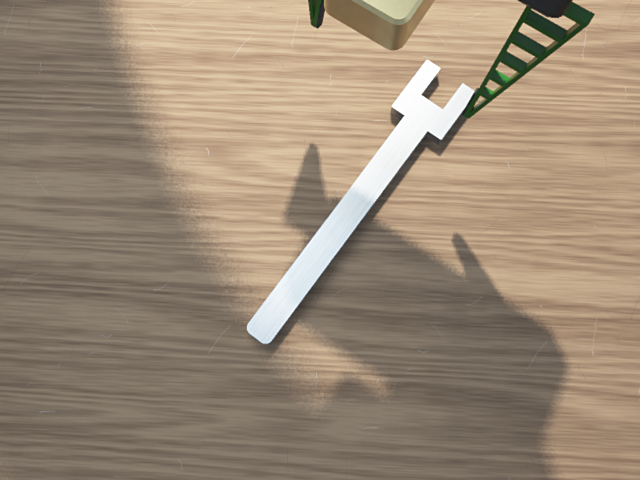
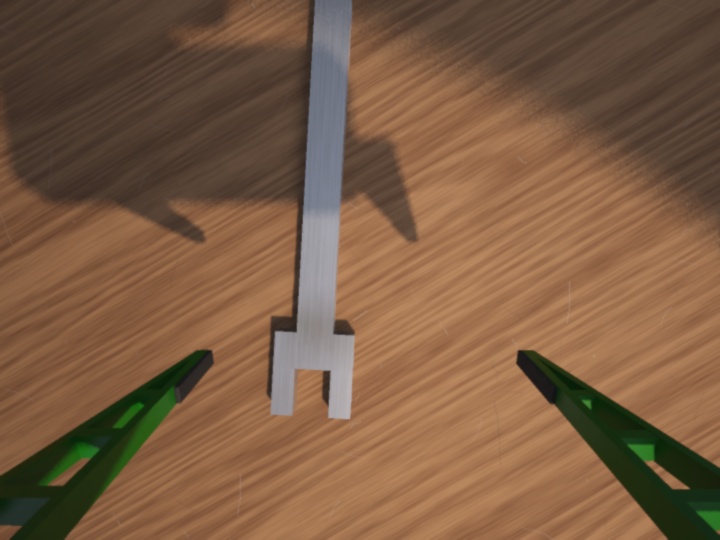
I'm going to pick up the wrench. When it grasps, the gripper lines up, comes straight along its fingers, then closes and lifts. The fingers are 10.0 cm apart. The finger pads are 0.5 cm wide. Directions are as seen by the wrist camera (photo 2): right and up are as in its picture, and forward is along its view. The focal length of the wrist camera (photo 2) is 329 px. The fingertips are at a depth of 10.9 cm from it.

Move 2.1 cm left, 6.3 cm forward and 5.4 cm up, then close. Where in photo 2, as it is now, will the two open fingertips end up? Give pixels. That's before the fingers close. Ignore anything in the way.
[226, 222] and [417, 221]

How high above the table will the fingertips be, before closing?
0.9 cm

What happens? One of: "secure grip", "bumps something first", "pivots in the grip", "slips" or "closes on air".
secure grip
